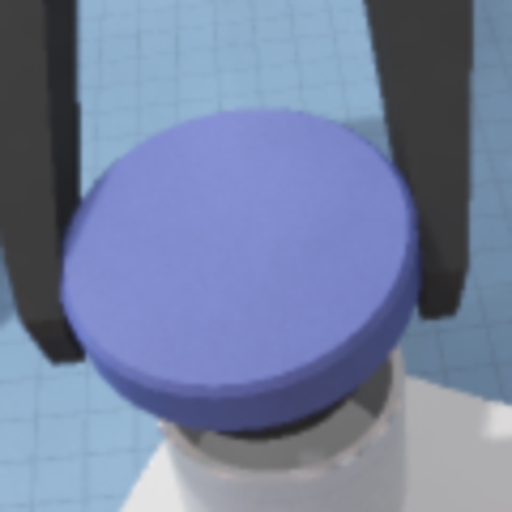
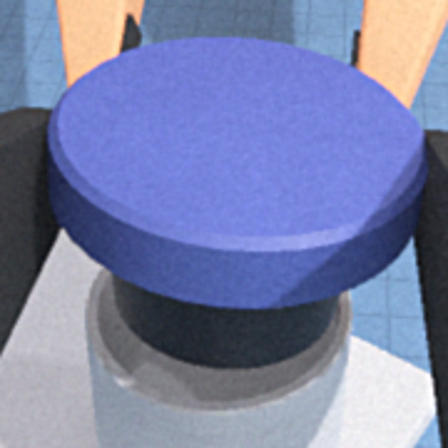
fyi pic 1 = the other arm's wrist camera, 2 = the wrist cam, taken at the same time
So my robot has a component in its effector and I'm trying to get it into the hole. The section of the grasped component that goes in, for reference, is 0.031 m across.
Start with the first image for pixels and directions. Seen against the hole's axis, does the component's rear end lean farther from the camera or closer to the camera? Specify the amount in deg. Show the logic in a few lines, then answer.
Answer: Bottom at (266, 349)
20 mm back along its center line: (239, 259)
If it were straight, that would be at (250, 246)
The difference has a component of 10.3 px closer to the camera
At about 5.97 px/mm, that's 10.3 / 5.97 = 1.7 mm
Its rear end leans asin(1.7 / 20) = 5° that way, so its bottom points farther from the camera
Answer: 5 deg closer
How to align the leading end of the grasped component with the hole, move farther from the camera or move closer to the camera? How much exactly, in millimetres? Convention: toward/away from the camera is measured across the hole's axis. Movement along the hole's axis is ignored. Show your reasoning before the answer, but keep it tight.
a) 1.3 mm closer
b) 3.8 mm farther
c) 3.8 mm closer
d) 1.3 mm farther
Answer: The first image: bottom at (266, 349), hole at (277, 375)
The second image: bottom at (226, 288), hole at (219, 303)
Let g be the gap along the axis, d the offset away from the first image's camera, and s the offset to the right in the first image
s ≈ -0.9 mm
In the first image it looks 3.6 mm out along the axis: 0.62 g + 0.79 d = 3.6
In the second image it looks 1.8 mm out along the axis: 0.69 g - 0.73 d + 0.05 s = 1.8
Solving: g = 4.1 mm, d = 1.3 mm
Answer: a
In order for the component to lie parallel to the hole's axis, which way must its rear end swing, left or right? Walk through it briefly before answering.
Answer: Bottom at (266, 349)
20 mm back along its center line: (239, 259)
If it were straight, that would be at (250, 246)
The difference has a component of 11.9 px left
At about 8.24 px/mm, that's 11.9 / 8.24 = 1.4 mm
Its rear end leans asin(1.4 / 20) = 4° that way, so its bottom points right
Answer: Right
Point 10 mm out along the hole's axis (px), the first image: (269, 328)
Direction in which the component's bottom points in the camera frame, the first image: [0.11, 0.60, 0.79]
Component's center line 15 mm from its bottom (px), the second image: (235, 192)
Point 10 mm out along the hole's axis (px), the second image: (219, 247)
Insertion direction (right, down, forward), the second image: [-0.04, 0.81, 0.59]
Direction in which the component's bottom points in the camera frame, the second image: [-0.11, 0.85, 0.51]
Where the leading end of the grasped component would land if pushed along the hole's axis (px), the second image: (226, 311)
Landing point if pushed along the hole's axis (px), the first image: (269, 368)
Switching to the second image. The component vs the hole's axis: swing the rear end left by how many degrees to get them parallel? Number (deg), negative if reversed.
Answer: 4
